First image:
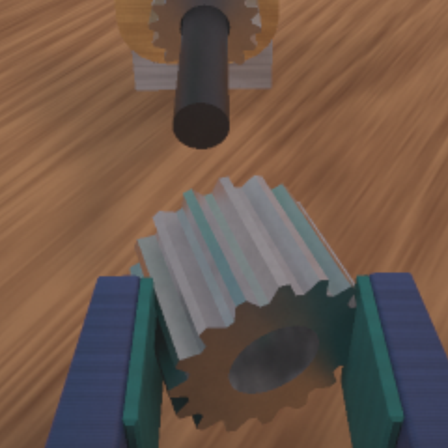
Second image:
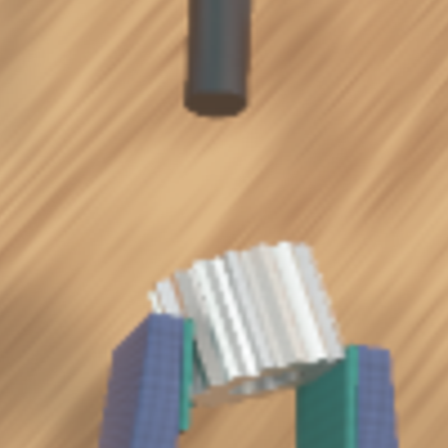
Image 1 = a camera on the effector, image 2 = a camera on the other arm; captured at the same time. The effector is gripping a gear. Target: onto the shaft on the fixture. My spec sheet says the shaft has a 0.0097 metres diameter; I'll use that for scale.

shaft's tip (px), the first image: [201, 126]
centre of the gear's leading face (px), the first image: [220, 248]
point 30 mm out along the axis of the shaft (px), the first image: [195, 265]
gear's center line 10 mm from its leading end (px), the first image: [248, 307]
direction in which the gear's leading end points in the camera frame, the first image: [-0.35, -0.51, 0.79]
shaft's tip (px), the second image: [215, 104]
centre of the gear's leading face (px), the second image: [229, 272]
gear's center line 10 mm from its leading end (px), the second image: [249, 335]
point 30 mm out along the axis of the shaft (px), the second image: [207, 286]
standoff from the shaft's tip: 27 mm
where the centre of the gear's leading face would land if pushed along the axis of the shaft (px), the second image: [235, 107]
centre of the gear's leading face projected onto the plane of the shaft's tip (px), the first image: [219, 126]
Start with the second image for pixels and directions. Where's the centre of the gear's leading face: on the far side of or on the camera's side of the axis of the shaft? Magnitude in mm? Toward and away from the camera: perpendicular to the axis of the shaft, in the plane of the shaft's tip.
1 mm to the far side
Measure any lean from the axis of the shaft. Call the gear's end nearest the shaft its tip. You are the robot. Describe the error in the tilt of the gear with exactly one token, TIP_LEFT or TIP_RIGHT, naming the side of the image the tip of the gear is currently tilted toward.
TIP_LEFT
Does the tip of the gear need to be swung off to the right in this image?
Yes.
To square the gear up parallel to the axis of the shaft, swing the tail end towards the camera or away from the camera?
towards
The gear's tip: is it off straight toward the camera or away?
Toward, by 7°.
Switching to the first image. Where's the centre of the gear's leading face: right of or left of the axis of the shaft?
right
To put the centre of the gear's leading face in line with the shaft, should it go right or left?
left
